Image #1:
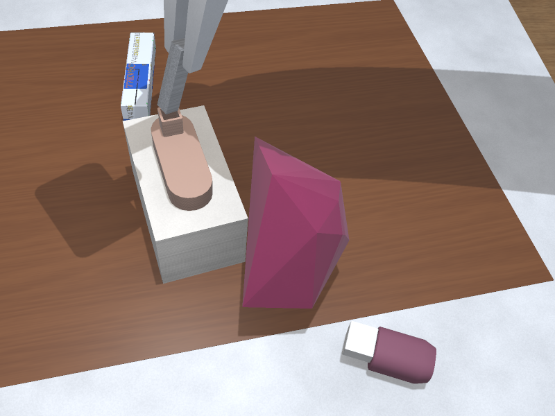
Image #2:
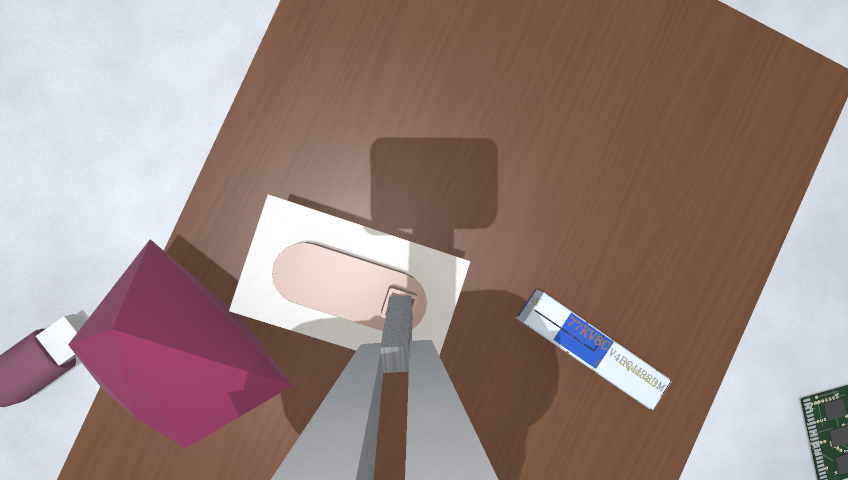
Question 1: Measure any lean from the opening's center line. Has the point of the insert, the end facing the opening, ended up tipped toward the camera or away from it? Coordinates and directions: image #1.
Toward the camera
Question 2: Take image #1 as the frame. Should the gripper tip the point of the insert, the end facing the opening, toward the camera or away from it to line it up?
Away from it
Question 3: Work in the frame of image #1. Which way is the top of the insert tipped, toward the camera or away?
away
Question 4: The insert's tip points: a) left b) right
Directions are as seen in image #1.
a
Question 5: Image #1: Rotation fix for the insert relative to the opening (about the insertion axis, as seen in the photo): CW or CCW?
CW
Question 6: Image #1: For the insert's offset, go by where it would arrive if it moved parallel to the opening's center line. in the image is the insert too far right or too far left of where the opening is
too far left
